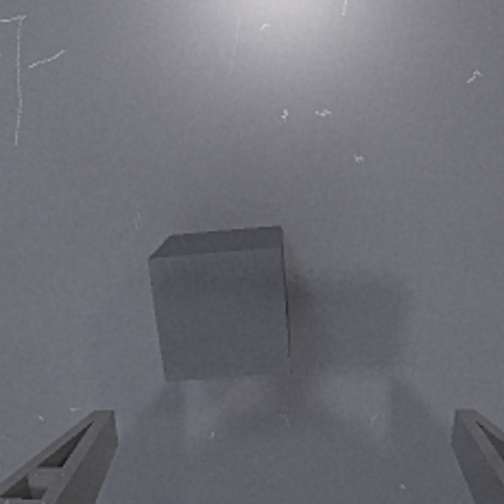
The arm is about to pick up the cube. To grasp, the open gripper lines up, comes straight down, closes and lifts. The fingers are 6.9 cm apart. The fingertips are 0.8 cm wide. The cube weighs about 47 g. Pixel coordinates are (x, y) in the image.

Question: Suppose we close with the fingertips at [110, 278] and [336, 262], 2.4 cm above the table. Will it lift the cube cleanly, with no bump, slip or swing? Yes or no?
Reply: Yes
